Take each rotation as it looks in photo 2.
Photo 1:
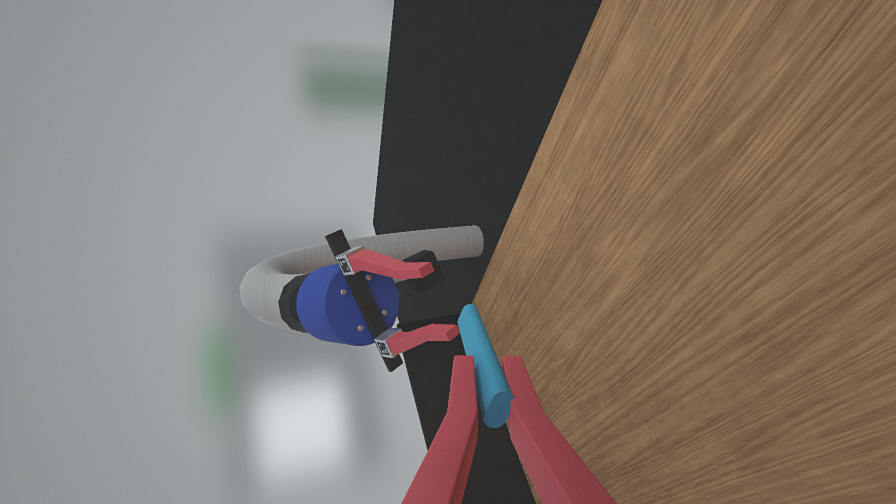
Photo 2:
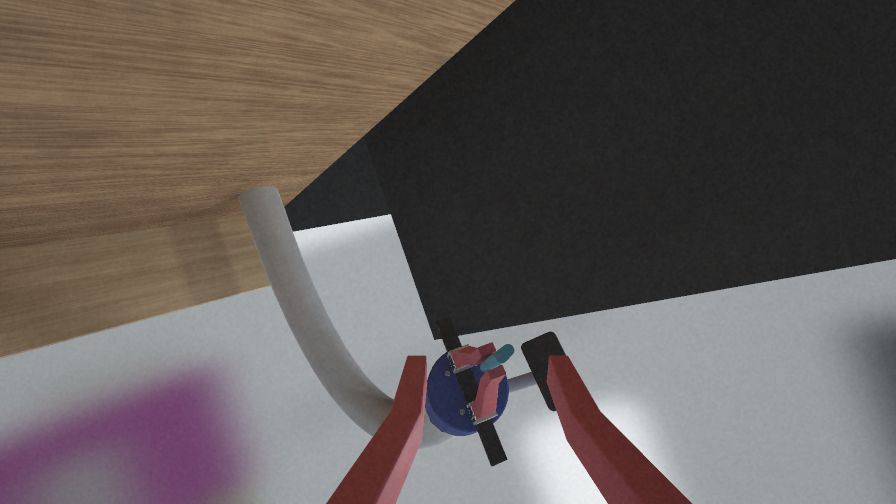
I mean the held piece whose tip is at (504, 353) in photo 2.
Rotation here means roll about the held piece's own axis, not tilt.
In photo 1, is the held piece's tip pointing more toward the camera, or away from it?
away

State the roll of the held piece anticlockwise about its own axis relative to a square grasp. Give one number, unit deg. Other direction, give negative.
+22

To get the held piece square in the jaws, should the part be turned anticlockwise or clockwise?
clockwise
